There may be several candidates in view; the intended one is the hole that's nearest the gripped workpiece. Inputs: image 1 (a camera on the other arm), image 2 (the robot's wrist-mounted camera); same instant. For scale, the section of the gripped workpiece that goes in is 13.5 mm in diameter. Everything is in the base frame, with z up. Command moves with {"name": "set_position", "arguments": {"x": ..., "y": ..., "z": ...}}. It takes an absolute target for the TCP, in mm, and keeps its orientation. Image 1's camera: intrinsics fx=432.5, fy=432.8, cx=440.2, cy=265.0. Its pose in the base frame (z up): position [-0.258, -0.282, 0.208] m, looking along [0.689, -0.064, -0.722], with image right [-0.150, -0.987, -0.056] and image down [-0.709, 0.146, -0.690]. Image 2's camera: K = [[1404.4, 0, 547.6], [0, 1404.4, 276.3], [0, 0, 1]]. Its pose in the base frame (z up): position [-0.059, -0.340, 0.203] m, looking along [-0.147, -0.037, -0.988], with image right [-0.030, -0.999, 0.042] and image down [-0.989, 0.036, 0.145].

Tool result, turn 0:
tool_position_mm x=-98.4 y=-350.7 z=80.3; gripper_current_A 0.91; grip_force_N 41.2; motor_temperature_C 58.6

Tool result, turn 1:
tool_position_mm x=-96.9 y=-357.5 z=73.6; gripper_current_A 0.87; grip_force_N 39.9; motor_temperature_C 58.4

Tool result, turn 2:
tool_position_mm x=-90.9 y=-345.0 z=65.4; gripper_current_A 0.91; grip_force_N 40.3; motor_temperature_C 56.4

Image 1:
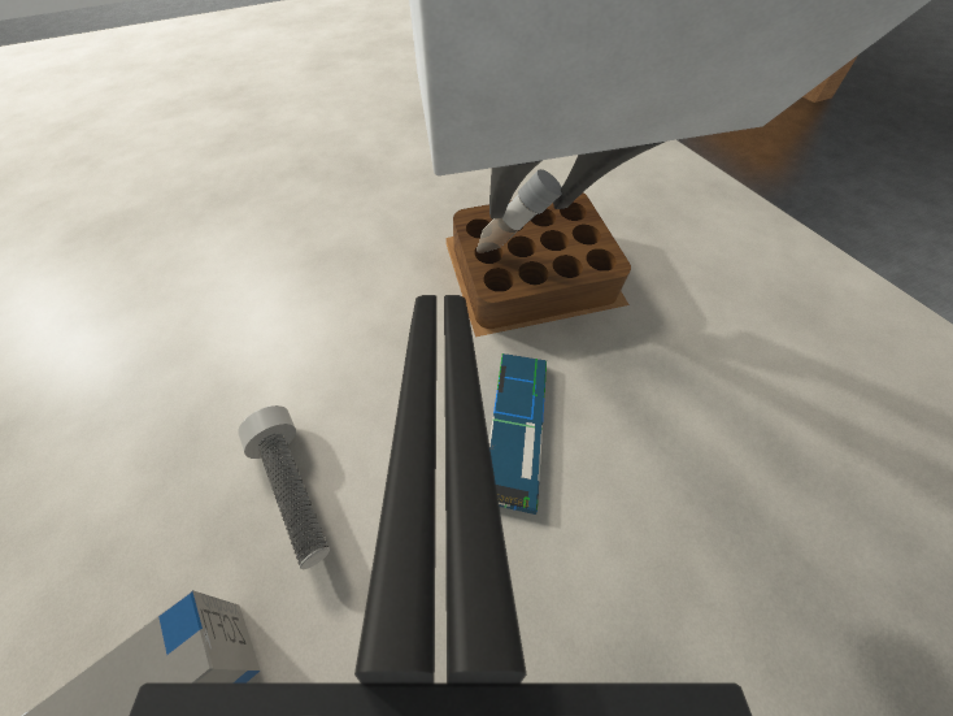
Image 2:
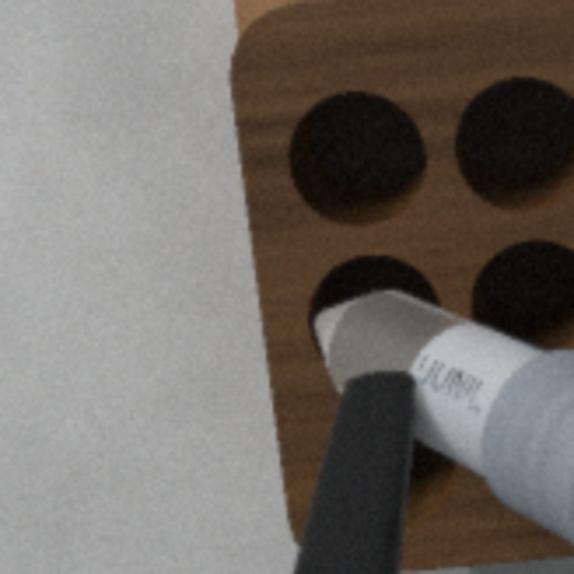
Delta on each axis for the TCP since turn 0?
x=7.5 y=5.7 z=-14.9
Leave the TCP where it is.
{"name": "set_position", "arguments": {"x": -90.9, "y": -345.0, "z": 65.4}}
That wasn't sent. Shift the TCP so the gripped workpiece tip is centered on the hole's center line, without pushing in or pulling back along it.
{"name": "set_position", "arguments": {"x": -91.3, "y": -350.5, "z": 65.3}}
